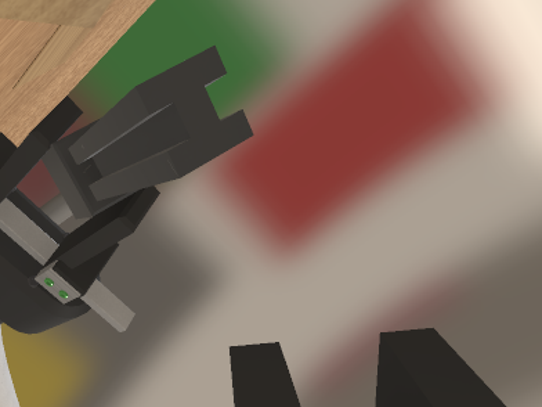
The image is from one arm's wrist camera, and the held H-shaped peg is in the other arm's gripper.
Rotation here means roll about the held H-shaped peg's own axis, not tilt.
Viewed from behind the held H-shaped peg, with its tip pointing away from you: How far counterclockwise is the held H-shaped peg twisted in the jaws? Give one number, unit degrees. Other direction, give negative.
17.7

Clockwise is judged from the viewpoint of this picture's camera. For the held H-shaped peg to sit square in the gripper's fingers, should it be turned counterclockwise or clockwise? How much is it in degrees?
17.7 degrees counterclockwise

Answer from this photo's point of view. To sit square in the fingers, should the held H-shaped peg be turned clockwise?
No

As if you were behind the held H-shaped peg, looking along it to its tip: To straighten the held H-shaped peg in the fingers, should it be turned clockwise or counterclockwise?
Clockwise
